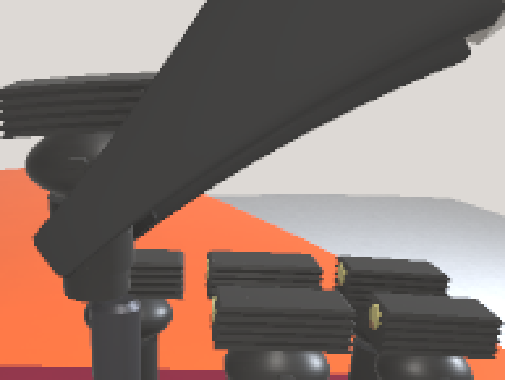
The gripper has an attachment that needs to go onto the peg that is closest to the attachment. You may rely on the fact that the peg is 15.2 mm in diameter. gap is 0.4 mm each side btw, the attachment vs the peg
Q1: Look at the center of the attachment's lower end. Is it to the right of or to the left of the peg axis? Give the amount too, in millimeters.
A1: 5.1 mm left
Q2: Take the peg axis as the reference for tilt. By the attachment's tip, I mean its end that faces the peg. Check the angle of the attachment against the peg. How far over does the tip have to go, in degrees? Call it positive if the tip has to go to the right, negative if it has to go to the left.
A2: -2.0°
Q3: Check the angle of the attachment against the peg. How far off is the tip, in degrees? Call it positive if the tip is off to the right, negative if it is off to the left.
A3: +2.0°
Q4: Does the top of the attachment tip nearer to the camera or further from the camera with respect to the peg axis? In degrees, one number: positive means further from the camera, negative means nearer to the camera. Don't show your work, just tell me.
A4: -7.2
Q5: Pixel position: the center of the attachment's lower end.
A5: (97, 288)
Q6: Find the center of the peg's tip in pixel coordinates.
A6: (115, 299)
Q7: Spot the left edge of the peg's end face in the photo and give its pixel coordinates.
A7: (95, 299)
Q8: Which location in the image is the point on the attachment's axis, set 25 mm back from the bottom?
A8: (90, 205)
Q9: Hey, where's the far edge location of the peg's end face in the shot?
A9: (114, 293)
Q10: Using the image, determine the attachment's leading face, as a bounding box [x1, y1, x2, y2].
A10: [63, 274, 130, 303]
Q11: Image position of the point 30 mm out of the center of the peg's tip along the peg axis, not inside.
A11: (112, 196)
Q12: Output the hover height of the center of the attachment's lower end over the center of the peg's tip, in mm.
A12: 3.5
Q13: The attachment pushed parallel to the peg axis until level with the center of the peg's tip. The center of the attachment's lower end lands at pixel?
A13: (97, 299)
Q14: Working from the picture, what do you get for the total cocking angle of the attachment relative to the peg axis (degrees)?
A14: 7.5
